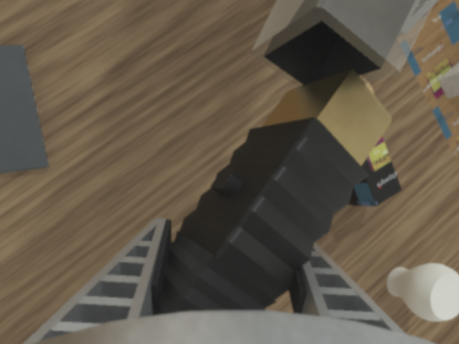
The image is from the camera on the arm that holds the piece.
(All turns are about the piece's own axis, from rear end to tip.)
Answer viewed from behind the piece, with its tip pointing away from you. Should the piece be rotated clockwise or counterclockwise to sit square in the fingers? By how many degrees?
24° counterclockwise
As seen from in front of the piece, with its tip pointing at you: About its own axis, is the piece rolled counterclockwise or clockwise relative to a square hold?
Counterclockwise
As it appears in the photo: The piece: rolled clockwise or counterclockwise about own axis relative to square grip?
Clockwise
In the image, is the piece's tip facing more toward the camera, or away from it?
Away
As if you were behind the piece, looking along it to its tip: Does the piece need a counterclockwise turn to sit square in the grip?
Yes
